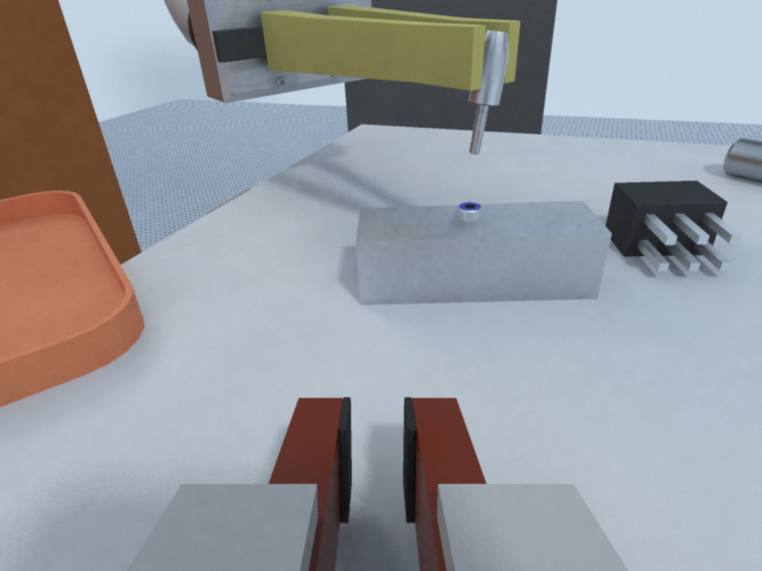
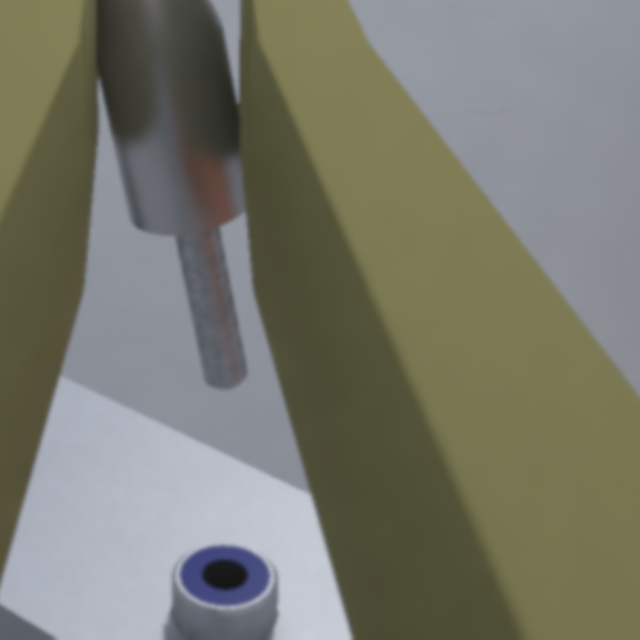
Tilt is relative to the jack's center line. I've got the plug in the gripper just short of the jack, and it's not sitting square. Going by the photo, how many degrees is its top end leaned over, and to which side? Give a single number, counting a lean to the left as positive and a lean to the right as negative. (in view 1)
-8°

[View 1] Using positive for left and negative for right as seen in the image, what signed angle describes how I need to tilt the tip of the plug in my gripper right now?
-8°

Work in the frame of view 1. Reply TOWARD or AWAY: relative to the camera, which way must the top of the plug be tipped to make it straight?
TOWARD
